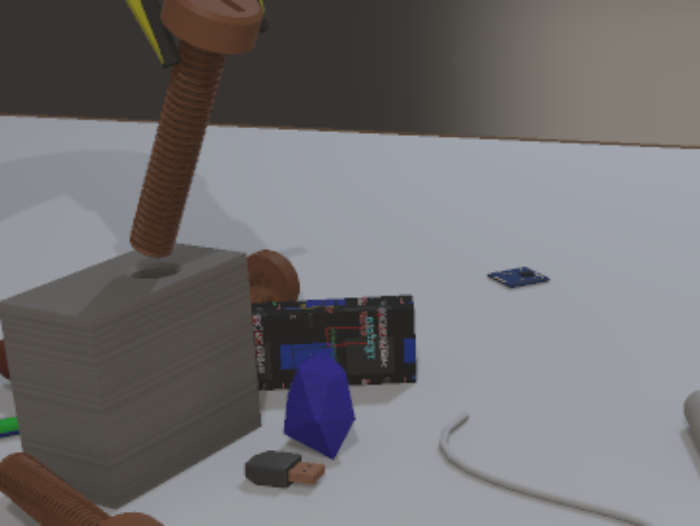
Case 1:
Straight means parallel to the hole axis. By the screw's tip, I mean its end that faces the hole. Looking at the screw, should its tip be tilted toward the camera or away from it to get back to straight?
toward
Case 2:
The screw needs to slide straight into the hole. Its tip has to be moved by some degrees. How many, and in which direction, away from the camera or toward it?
18.7 degrees, toward the camera.
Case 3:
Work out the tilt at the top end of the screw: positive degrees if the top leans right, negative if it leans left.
+18.2°
